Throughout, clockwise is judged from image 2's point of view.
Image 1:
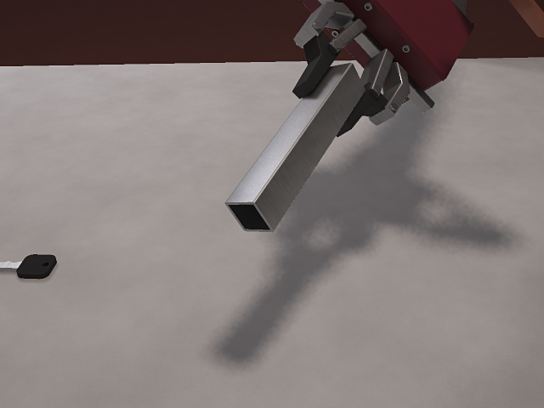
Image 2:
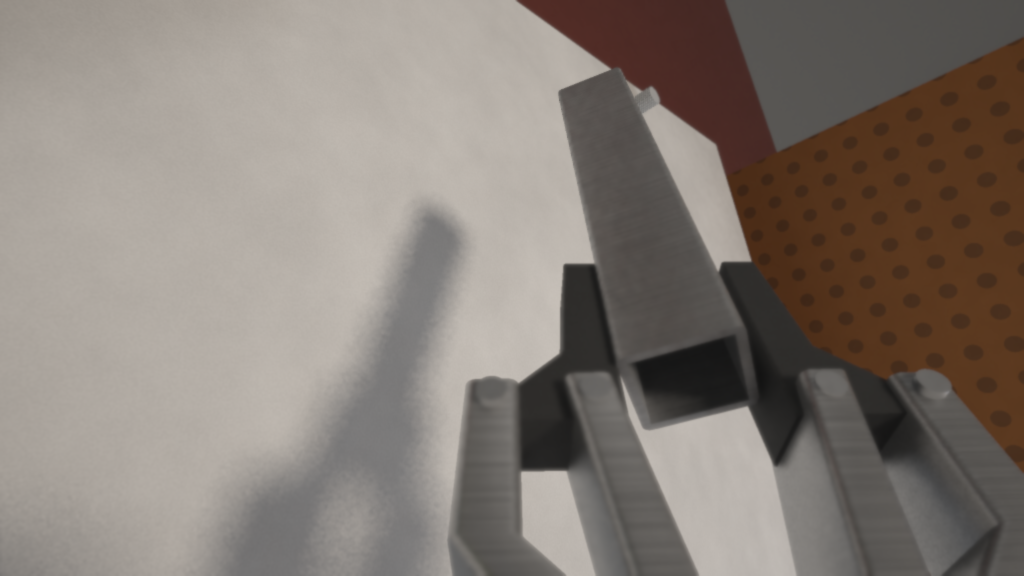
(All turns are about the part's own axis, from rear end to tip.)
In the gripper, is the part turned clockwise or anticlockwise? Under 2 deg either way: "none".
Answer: Anticlockwise
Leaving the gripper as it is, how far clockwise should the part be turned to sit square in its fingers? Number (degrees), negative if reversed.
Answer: 22
